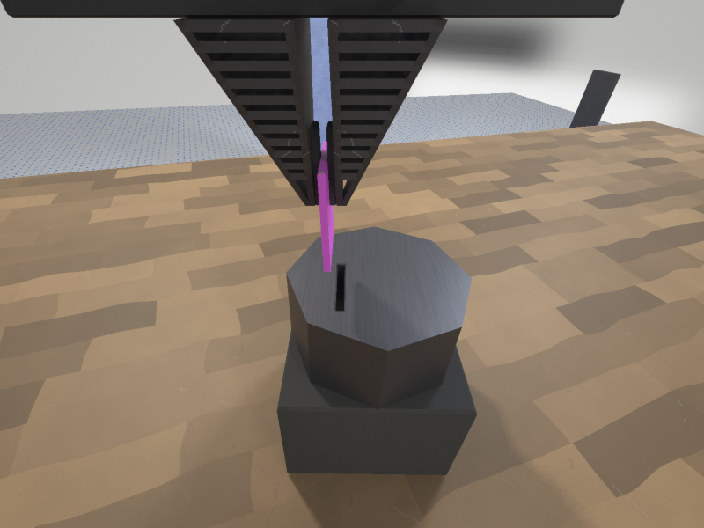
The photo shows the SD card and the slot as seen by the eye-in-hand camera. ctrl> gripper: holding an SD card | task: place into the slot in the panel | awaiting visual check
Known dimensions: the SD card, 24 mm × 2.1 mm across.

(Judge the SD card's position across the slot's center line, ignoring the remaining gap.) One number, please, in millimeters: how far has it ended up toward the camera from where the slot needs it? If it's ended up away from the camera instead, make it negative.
-1.5 mm

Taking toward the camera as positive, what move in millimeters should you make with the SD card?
1.5 mm

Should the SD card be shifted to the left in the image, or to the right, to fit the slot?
It should be shifted to the right.

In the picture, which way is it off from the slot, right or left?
left

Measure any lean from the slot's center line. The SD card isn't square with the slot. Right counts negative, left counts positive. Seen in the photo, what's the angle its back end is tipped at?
3°

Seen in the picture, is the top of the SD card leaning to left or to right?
left

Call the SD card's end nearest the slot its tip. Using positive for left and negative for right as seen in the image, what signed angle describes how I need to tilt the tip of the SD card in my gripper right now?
3°
